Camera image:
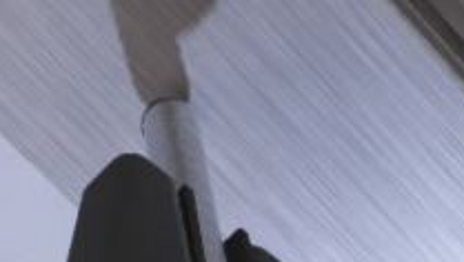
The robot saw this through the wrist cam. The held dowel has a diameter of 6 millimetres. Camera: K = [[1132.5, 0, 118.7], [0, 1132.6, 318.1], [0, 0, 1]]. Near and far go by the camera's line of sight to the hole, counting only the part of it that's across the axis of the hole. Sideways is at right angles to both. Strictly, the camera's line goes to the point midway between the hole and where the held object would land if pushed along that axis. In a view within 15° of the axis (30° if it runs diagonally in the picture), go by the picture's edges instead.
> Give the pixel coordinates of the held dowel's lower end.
(170, 124)
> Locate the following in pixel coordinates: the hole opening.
(167, 124)
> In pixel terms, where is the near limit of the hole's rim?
(180, 101)
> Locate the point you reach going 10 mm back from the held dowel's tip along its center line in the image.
(178, 172)
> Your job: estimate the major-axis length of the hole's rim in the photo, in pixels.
55
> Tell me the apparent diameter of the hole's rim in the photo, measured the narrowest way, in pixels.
53
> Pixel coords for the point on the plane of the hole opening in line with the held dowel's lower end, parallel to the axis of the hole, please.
(175, 116)
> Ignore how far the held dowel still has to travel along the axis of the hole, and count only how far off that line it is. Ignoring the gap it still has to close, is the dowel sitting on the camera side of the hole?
Yes
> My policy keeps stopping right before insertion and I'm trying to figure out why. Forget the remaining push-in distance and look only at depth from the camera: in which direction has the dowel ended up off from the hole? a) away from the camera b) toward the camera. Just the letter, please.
b
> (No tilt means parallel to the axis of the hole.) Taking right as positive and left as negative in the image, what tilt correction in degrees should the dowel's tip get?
18°
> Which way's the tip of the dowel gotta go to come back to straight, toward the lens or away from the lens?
Away
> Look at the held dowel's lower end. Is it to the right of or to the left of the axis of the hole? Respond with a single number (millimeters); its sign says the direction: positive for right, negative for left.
0.3
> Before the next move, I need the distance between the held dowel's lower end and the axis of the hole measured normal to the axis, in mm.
1.3
